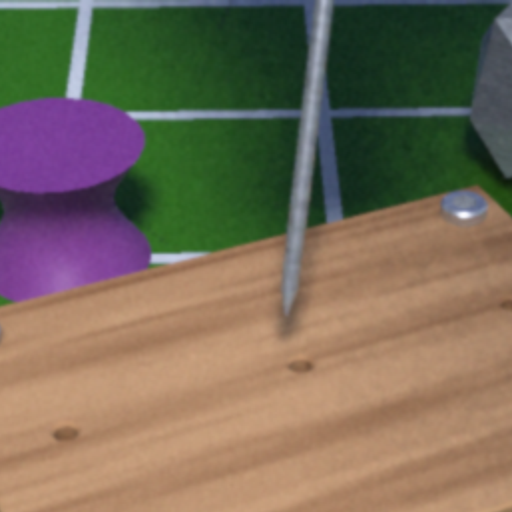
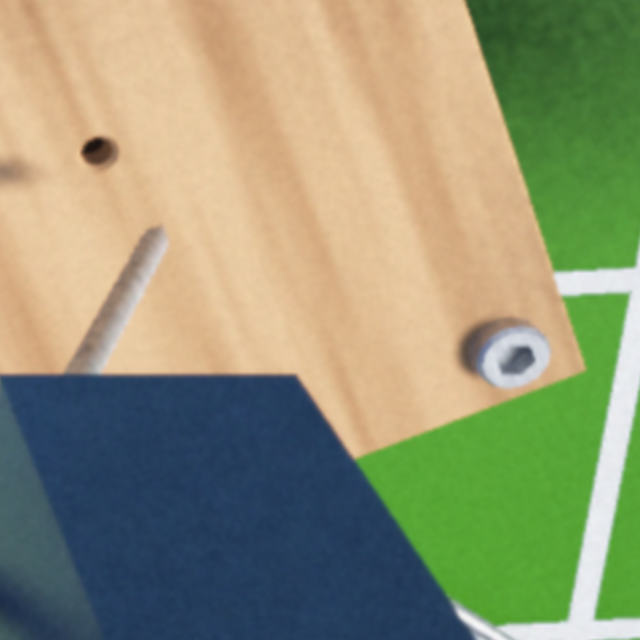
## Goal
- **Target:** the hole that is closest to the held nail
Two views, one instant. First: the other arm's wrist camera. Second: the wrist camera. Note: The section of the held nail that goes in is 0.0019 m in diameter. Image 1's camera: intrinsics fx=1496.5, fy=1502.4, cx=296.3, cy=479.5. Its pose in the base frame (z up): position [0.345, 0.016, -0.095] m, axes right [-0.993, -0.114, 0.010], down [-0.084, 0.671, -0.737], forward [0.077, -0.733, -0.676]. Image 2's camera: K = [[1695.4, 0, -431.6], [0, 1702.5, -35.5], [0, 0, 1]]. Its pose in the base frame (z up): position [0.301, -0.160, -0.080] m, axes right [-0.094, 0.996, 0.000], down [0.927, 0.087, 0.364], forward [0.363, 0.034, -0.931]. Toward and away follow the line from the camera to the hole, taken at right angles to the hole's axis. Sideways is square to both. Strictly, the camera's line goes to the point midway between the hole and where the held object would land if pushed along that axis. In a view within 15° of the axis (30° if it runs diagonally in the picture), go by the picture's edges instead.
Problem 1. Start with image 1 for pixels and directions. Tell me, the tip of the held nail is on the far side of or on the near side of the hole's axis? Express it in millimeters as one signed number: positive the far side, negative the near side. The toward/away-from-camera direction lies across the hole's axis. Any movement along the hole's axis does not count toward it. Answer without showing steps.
-2
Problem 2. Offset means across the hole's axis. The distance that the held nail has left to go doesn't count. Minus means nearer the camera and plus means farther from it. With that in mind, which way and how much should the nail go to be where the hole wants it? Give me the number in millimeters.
+2 mm
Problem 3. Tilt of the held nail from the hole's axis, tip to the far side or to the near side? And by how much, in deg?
Near side, 29°
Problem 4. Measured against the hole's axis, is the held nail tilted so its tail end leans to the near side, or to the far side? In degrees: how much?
Far side, 29°
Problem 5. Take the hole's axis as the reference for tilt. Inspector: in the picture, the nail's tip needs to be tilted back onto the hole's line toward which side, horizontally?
Right
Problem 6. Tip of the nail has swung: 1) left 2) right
1
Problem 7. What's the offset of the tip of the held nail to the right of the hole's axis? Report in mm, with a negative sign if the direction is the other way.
-2
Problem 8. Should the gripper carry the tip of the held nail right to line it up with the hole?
Yes
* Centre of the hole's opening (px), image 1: [300, 363]
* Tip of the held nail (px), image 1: [286, 315]
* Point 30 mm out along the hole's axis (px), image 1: [304, 118]
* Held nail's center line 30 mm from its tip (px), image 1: [321, 20]
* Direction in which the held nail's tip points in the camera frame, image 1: [-0.12, 0.97, 0.23]
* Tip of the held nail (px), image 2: [162, 226]
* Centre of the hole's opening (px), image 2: [98, 154]
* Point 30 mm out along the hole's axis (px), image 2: [240, 384]
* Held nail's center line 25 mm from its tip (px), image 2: [83, 369]
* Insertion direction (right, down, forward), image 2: [0.00, -0.36, 0.93]
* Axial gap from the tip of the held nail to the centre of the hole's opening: 8 mm
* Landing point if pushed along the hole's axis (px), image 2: [127, 172]
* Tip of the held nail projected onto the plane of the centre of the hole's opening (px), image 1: [285, 377]
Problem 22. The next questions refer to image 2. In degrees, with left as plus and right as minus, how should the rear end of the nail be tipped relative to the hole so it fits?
-20°
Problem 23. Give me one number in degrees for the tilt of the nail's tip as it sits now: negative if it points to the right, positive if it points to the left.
-20°
